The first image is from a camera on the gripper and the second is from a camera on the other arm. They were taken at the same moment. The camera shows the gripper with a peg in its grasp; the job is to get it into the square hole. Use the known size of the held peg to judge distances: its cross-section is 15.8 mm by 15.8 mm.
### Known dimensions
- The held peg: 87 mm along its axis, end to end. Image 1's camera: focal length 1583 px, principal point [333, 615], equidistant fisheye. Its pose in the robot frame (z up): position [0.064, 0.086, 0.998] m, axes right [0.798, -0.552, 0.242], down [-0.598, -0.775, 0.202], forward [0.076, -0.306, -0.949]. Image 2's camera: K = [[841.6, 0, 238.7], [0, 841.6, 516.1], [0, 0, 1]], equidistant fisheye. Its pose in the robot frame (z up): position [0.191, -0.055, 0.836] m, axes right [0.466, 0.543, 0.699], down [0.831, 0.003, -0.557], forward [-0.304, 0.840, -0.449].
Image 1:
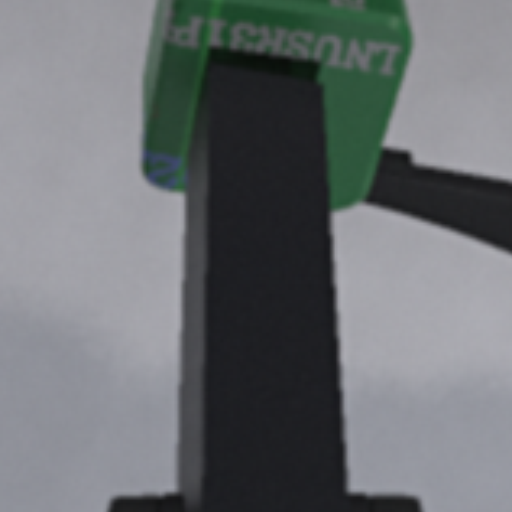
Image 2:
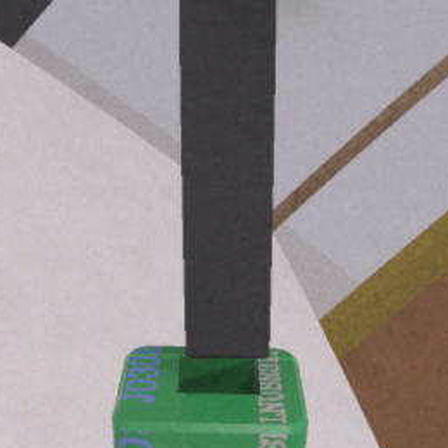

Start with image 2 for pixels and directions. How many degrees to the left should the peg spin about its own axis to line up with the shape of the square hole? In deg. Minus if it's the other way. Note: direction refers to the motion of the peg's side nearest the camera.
-2
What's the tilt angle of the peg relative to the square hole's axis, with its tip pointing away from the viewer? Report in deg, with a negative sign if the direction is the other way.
-1
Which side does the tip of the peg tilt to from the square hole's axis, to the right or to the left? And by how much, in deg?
right, 2°
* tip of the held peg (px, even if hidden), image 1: [253, 114]
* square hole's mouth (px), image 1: [255, 98]
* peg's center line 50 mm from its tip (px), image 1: [256, 372]
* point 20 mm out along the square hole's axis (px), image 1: [260, 184]
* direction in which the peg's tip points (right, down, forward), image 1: [-0.04, -0.82, 0.57]
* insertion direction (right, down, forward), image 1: [-0.07, -0.80, 0.59]
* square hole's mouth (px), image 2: [218, 374]
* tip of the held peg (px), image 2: [228, 343]
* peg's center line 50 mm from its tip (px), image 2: [228, 88]
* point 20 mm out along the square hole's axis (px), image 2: [221, 280]
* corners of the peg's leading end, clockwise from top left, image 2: [195, 330], [263, 330], [264, 358], [190, 358]
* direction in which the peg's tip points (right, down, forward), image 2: [-0.01, 0.82, 0.58]
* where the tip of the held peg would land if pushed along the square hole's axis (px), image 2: [227, 373]
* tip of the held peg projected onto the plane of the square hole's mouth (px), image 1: [252, 88]
